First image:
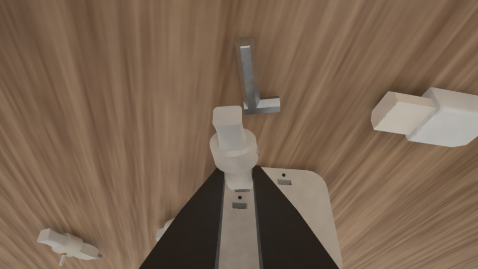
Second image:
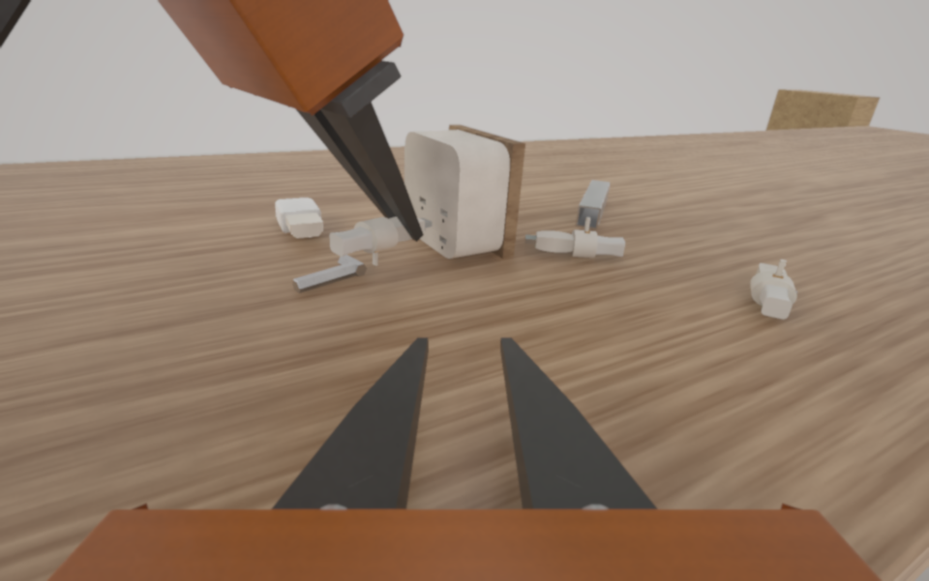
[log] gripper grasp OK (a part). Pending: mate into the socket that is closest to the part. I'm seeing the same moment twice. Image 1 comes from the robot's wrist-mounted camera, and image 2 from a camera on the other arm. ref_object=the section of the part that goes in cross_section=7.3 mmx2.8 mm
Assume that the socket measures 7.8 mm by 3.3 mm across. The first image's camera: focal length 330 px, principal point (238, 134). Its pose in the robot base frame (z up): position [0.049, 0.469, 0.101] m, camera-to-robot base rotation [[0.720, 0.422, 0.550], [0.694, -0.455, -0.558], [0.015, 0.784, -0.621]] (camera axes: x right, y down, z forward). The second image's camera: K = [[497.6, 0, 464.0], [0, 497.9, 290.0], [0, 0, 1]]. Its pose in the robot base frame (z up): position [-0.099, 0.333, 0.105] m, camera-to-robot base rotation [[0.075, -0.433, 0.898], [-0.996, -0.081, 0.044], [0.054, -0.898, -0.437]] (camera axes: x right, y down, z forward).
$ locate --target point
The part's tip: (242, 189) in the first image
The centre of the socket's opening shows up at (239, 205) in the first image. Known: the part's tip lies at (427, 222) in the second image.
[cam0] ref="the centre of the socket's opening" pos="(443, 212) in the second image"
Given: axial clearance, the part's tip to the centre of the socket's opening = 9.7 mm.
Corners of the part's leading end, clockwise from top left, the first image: (235, 187), (249, 186), (250, 191), (235, 192)
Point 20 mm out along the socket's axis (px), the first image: (246, 186)
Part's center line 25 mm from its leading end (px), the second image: (390, 231)
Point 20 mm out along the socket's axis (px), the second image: (409, 217)
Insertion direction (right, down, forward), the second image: [0.85, -0.19, 0.49]
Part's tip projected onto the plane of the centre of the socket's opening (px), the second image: (443, 219)
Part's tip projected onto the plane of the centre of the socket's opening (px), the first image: (239, 198)
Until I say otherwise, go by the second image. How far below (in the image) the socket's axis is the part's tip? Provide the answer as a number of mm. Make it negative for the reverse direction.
3.7
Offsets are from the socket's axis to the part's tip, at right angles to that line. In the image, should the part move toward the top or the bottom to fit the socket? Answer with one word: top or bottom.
top
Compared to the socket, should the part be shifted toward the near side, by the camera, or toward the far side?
Toward the near side, 1.3 mm.
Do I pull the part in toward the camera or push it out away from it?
Pull it in toward the camera, 1.3 mm.
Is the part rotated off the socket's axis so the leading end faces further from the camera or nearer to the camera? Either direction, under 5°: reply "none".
Further
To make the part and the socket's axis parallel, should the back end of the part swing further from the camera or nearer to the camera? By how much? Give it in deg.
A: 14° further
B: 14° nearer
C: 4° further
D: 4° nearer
A
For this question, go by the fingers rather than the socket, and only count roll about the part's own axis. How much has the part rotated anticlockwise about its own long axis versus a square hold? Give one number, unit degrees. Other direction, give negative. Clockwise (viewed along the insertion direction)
0
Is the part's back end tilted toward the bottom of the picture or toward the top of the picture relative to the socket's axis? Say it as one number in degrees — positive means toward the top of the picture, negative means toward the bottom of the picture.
-5
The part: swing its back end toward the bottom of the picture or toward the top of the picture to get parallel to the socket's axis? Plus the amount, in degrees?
5° up
